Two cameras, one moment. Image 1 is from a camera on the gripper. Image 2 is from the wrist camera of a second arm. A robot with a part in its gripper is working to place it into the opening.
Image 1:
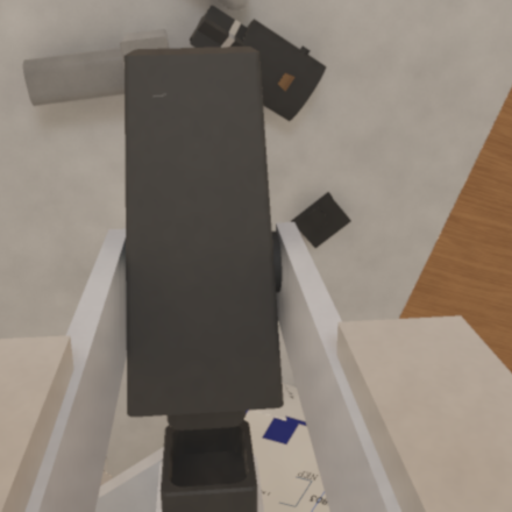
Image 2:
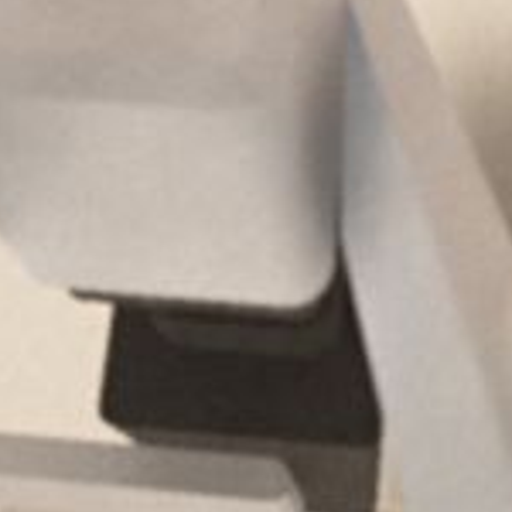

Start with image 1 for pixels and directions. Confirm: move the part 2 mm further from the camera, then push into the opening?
No. That move goes the wrong way. Shift the part 2 mm nearer to the camera. Then slide it straight in.
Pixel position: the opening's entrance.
(208, 453)
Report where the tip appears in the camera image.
(206, 402)
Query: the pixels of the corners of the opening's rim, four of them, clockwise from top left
(171, 427), (242, 423), (249, 482), (168, 487)
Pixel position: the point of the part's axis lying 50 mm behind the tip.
(196, 142)
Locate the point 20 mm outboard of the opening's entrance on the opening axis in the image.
(204, 361)
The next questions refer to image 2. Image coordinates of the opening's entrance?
(204, 186)
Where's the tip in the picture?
(245, 232)
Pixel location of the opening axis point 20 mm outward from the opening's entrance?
(236, 269)
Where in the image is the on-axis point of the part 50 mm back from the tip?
(298, 387)
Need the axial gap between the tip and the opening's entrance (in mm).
10 mm
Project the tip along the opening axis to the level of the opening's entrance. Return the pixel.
(230, 188)
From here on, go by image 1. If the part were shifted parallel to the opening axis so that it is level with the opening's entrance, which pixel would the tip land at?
(207, 446)
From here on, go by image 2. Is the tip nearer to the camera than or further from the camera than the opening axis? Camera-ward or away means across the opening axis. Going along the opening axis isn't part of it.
nearer
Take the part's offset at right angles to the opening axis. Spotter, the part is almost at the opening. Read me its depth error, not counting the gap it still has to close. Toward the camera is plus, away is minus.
+1 mm
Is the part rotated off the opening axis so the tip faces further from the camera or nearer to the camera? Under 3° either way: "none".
none
